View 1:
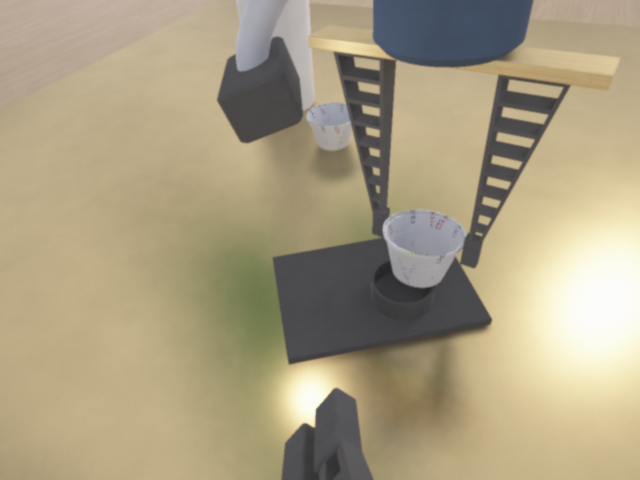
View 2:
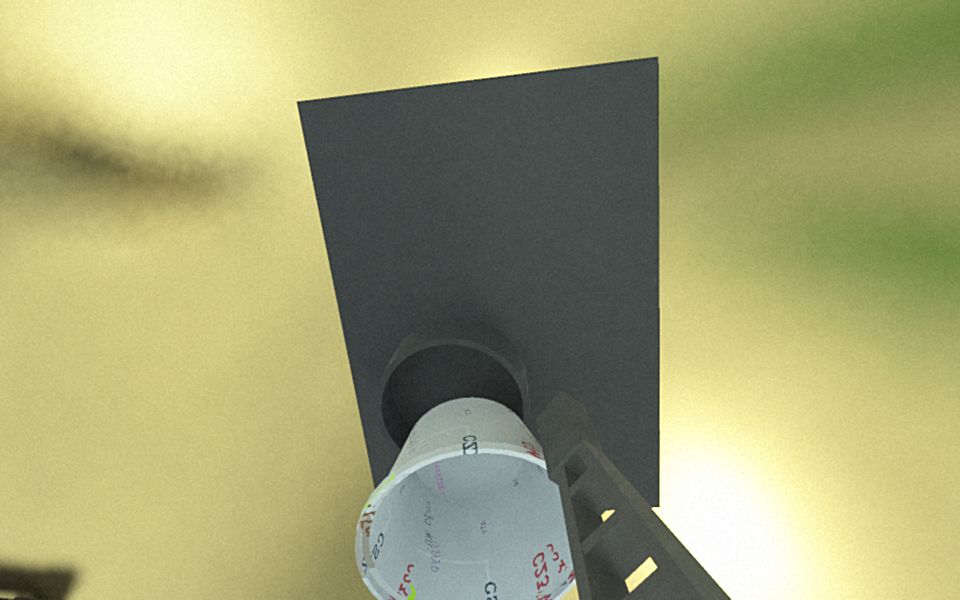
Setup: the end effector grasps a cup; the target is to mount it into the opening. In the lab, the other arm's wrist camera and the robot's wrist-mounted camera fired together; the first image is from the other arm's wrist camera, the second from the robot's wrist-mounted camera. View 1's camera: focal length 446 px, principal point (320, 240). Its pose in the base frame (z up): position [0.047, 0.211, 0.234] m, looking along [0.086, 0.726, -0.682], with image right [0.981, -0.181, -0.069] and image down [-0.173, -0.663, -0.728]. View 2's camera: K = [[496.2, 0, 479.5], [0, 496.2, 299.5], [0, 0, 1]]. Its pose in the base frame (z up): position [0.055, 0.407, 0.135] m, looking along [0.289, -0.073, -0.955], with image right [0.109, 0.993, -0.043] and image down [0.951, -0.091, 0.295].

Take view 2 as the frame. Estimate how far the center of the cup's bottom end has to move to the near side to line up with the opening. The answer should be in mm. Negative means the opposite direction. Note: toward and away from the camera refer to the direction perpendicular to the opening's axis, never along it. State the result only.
9.3
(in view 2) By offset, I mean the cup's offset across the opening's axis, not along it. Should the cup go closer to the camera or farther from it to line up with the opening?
Closer
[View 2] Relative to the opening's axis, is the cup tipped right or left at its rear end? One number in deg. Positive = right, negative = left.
8
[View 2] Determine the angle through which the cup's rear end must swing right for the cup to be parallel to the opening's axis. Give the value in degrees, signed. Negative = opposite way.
-8
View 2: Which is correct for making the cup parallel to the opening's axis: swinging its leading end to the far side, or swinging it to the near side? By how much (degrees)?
Far side, 3°
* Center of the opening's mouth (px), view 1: (403, 279)
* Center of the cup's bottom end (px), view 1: (417, 270)
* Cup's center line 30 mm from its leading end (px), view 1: (424, 231)
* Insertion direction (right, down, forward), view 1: [0.07, 0.73, 0.68]
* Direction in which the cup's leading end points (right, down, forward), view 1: [0.00, 0.81, 0.59]
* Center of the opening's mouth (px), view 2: (452, 410)
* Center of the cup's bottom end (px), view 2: (468, 450)
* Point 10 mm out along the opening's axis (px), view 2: (448, 432)
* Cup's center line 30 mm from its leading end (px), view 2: (477, 546)
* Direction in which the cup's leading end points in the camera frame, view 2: [-0.08, -0.36, 0.93]
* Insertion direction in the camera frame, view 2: [0.04, -0.29, 0.95]
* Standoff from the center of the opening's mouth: 2.4 mm
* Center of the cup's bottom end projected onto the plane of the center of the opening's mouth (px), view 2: (469, 444)
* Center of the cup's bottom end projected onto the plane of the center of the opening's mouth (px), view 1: (417, 273)
